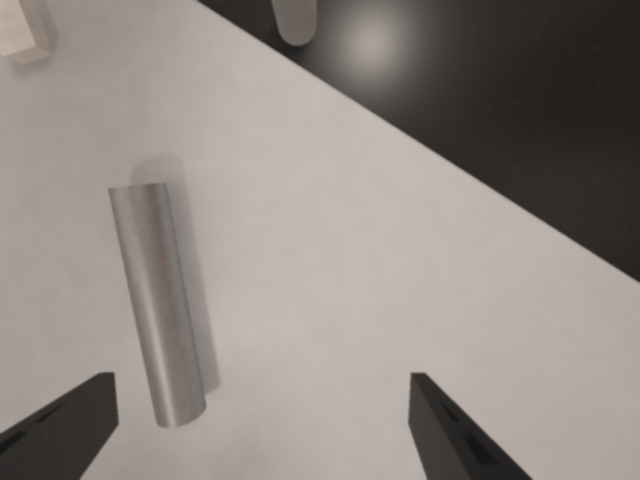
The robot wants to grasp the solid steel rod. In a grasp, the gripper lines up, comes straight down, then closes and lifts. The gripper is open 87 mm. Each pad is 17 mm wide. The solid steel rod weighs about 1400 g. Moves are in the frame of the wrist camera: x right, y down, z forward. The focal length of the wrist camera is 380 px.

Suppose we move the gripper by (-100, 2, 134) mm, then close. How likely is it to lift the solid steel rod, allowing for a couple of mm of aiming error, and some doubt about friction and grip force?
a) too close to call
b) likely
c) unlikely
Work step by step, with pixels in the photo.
Open fingertips: (72, 315) and (207, 315)
Their height above the table: 47 mm
Way in: clear.
Between the pads: nothing. They close 11 mm short of it.
Answer: c
